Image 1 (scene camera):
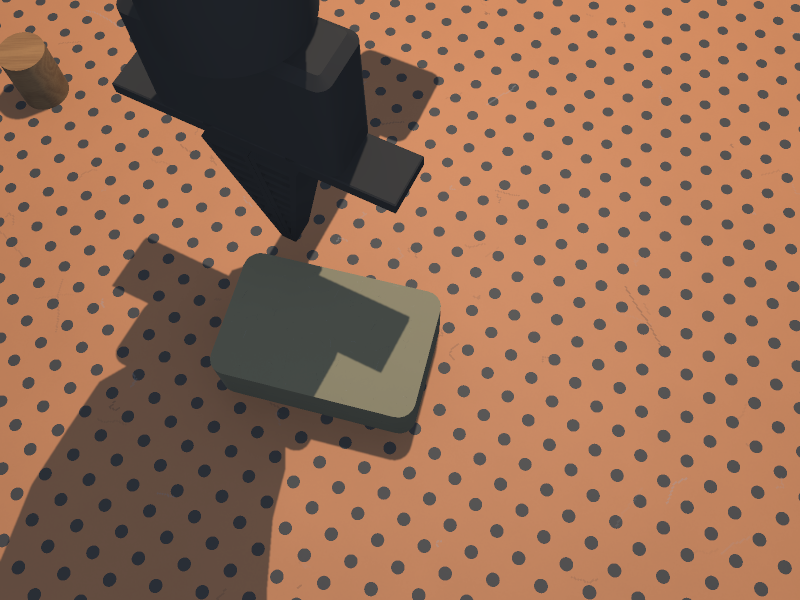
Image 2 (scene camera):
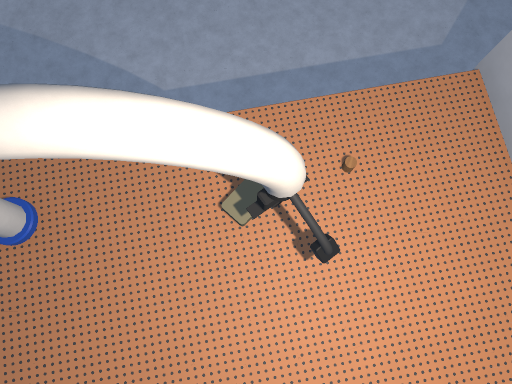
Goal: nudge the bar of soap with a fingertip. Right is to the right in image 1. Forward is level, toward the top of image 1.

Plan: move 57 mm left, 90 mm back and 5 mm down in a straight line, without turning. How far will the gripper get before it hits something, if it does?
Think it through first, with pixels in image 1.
Path of the gripper's tip: (295, 228) to (150, 429)
Height above the table: 21 mm to 16 mm
After 12 mm, a finger hits the bar of soap at (281, 258).
Answer: About 12 mm
